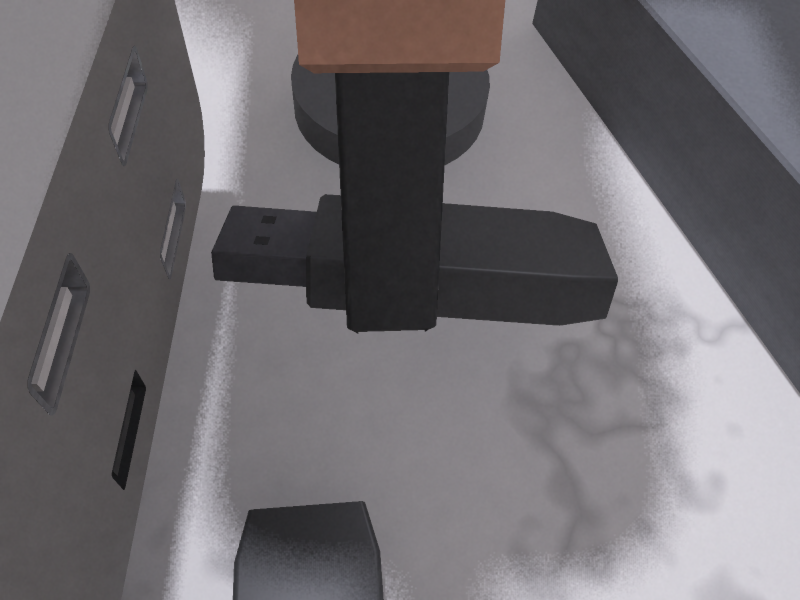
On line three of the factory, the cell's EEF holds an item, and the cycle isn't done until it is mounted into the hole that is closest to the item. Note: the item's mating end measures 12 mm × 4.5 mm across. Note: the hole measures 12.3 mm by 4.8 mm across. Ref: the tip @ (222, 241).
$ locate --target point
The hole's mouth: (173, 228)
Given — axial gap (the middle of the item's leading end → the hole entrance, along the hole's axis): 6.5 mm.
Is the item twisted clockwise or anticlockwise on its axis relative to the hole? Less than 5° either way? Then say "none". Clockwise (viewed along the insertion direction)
clockwise
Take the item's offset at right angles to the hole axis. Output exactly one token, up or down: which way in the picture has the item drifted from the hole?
down
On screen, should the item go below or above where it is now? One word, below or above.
above
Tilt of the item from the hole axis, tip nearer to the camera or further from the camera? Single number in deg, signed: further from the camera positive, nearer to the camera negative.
1
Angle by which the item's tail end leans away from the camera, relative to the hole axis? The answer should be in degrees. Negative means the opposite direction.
-1
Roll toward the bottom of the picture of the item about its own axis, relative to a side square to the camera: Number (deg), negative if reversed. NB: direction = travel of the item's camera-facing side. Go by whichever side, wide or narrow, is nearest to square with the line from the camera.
33
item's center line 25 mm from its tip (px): (411, 255)
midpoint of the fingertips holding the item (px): (387, 271)
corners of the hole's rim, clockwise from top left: (177, 181), (184, 204), (169, 276), (160, 254)
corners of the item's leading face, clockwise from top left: (231, 204), (233, 232), (213, 281), (210, 251)
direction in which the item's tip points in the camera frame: [-1.00, -0.07, -0.03]
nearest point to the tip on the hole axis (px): (223, 229)
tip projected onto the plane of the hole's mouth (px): (172, 240)
